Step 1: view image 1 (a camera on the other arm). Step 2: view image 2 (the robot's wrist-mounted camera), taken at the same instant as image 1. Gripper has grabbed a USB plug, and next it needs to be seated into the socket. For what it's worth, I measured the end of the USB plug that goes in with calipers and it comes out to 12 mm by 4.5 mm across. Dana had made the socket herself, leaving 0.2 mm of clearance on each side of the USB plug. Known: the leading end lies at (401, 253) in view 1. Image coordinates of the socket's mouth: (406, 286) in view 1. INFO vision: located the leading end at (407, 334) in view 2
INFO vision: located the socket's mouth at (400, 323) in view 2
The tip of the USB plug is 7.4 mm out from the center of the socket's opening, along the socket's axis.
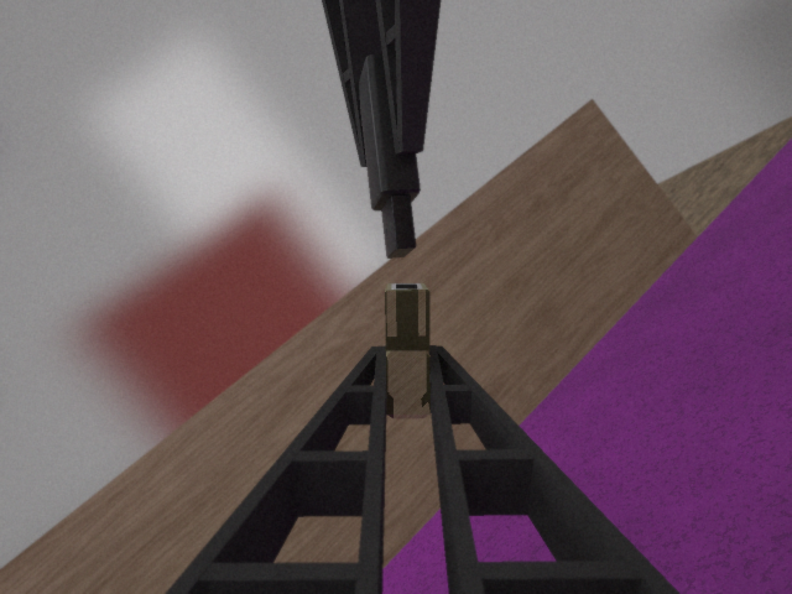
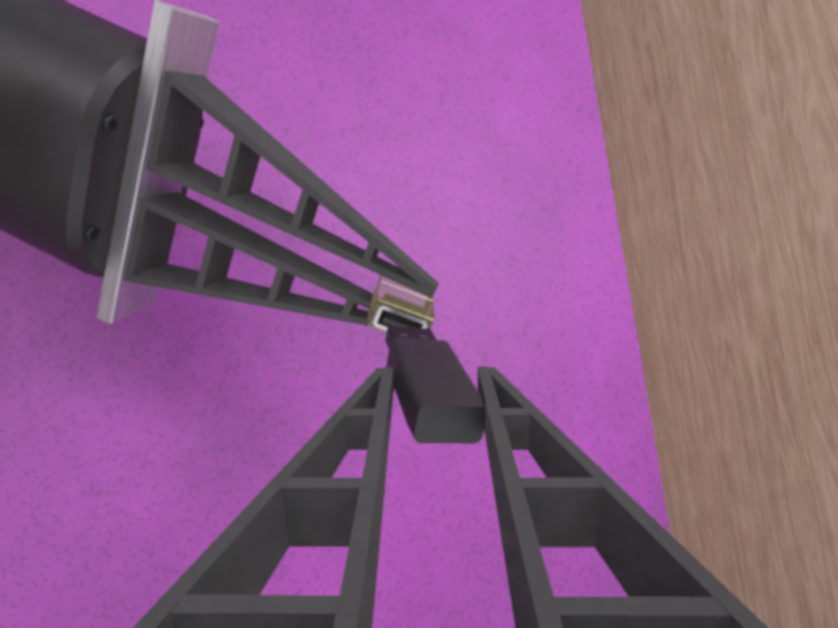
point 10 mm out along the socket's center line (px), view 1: (406, 241)
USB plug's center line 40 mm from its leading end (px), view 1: (381, 85)
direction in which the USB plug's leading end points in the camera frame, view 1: [0.11, 0.99, -0.08]
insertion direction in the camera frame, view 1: [0.02, 0.99, 0.12]
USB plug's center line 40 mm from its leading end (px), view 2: (446, 416)
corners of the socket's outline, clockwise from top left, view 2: (382, 308), (423, 324), (417, 338), (376, 323)
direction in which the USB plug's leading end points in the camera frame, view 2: [-0.20, -0.39, 0.90]
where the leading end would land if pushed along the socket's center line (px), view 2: (408, 323)
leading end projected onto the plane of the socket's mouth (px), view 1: (401, 285)
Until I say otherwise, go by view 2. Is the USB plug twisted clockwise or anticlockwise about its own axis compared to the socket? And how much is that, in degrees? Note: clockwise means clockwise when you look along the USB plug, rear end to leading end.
anticlockwise, 13°
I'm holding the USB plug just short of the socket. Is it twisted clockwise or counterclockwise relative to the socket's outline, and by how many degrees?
Counterclockwise, 13 degrees.
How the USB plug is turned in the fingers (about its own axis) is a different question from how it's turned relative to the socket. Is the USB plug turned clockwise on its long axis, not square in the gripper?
yes
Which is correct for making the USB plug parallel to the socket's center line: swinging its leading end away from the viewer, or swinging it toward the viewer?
toward
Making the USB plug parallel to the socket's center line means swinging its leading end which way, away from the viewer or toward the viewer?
toward
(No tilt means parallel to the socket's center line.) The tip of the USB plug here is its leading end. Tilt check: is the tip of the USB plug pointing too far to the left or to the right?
left
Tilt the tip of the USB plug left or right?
Right
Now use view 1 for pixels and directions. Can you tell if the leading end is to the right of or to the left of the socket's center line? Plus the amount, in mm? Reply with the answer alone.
left, 1.2 mm
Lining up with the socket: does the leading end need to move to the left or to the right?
right
